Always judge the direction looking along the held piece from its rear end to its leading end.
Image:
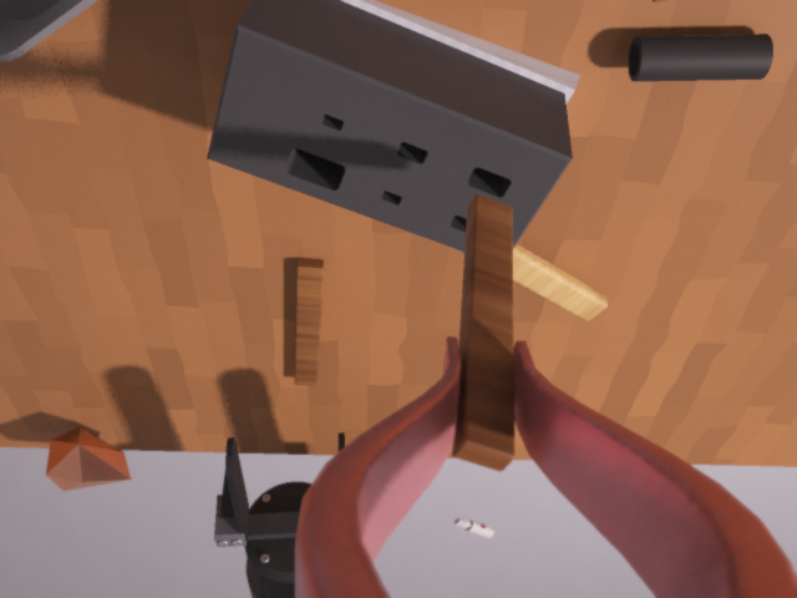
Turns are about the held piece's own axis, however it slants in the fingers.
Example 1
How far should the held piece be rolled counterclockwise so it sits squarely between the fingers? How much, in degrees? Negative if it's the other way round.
18.8

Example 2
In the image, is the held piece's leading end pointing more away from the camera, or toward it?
Away

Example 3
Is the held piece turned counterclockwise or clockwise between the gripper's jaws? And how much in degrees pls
18.8° clockwise
